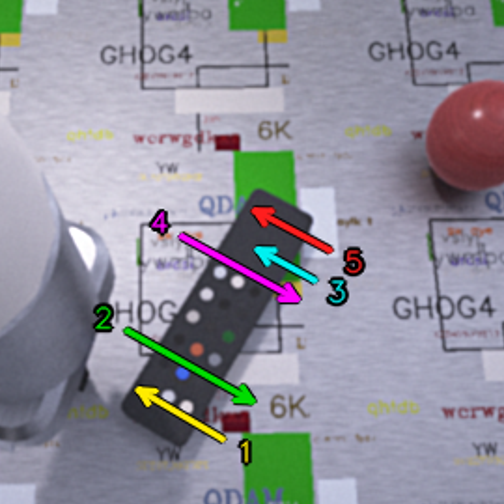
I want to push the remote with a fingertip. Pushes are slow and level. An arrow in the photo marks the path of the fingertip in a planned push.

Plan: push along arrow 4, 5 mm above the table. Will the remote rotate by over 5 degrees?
Yes.
